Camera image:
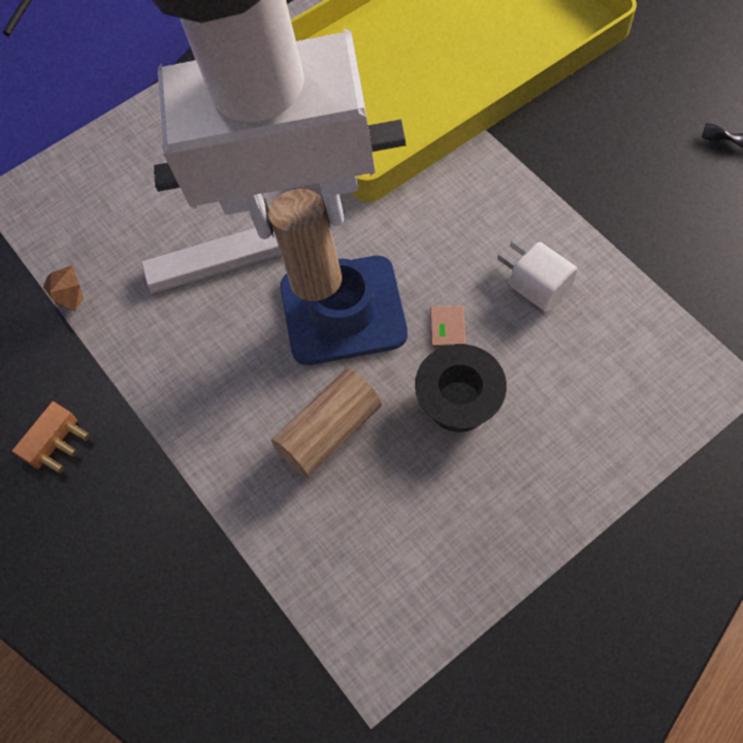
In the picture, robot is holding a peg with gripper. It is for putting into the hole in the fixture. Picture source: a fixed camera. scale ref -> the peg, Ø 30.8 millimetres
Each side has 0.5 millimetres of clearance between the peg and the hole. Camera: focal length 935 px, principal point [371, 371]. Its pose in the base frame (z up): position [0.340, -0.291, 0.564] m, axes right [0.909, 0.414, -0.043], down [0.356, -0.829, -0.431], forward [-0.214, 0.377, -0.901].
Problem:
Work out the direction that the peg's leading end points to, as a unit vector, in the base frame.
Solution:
[0.13, -0.09, -0.99]

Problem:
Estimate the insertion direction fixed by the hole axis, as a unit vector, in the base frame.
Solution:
[0.00, 0.00, -1.00]

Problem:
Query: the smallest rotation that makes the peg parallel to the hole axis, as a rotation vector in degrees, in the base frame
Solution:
[5, 7, 0]

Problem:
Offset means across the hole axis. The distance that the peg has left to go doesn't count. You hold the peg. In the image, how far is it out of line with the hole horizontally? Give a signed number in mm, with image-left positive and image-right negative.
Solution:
+13 mm

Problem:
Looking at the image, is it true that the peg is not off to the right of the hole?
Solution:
Yes

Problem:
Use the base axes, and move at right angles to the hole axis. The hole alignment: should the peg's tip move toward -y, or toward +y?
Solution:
+y

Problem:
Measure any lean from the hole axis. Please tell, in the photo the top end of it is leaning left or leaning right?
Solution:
left

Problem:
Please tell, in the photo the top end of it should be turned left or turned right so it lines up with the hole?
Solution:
right

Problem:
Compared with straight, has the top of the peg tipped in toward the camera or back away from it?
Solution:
It has tipped 8 degrees back away from the camera.

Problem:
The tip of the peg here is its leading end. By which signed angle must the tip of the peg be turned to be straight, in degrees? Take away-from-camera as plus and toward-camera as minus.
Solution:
+8°
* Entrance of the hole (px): [339, 287]
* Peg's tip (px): [315, 280]
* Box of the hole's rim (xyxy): [313, 265, 365, 310]
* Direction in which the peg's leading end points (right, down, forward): [0.12, 0.55, 0.83]
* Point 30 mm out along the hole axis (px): [335, 260]
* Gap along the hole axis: 12 mm
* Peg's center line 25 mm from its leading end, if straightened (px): [311, 257]
